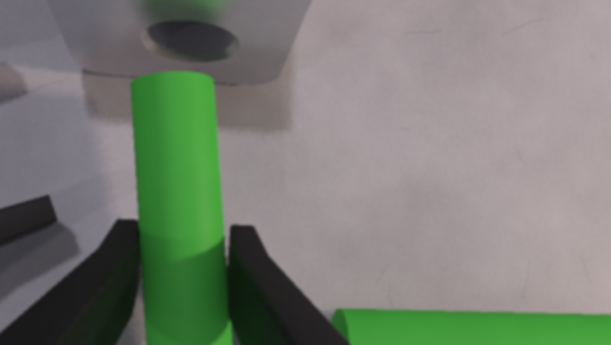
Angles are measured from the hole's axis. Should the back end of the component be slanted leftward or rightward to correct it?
It should be slanted leftward.
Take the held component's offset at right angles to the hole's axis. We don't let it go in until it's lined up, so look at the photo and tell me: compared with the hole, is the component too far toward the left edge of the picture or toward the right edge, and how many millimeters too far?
Toward the left edge, 4.4 mm
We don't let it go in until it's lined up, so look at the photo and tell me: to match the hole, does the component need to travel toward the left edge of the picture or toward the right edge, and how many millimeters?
Toward the right edge, 4.4 mm
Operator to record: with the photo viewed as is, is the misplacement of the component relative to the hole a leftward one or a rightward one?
Leftward
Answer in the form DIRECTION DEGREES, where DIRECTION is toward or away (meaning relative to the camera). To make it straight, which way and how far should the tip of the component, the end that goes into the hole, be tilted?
away 4
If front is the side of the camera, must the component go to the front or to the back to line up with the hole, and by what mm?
To the front, 4.8 mm.
